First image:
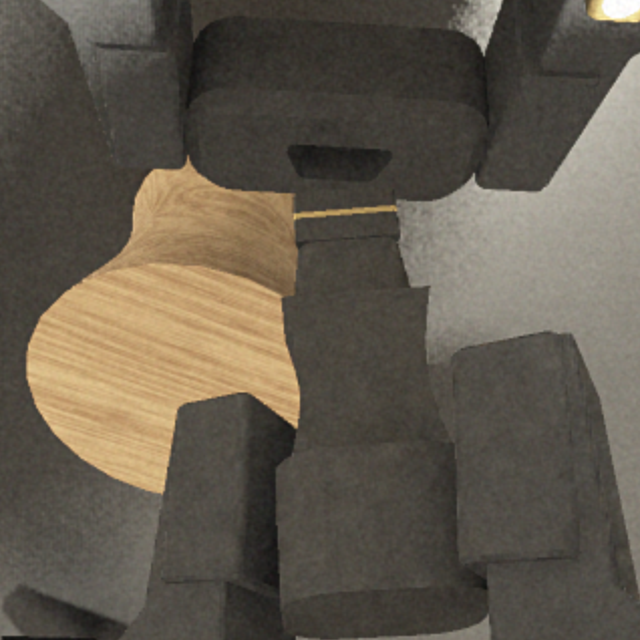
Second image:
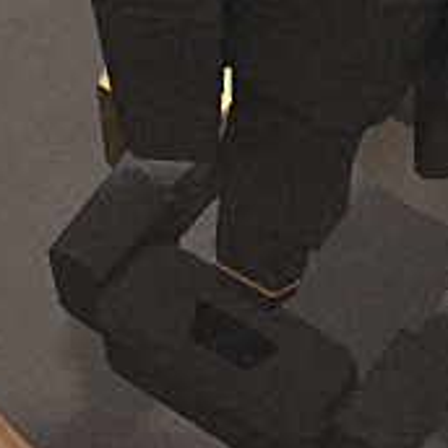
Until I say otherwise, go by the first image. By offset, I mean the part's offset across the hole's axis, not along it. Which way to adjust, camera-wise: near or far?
Far.
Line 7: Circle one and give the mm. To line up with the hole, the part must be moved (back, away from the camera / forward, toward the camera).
Back, away from the camera, 4.1 mm
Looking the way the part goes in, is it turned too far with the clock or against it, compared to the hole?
Against it
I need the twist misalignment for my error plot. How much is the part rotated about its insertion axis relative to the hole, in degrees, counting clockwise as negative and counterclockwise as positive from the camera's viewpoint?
6°
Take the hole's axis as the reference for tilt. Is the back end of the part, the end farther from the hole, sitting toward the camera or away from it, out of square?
Toward the camera
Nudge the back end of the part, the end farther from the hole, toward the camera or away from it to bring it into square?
Away from it
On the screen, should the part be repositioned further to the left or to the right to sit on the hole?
It should be repositioned further to the left.
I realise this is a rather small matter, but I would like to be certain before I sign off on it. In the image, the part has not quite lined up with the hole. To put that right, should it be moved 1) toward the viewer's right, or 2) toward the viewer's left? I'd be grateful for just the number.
2
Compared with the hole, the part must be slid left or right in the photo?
Left
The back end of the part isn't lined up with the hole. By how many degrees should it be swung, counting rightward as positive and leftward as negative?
-5°
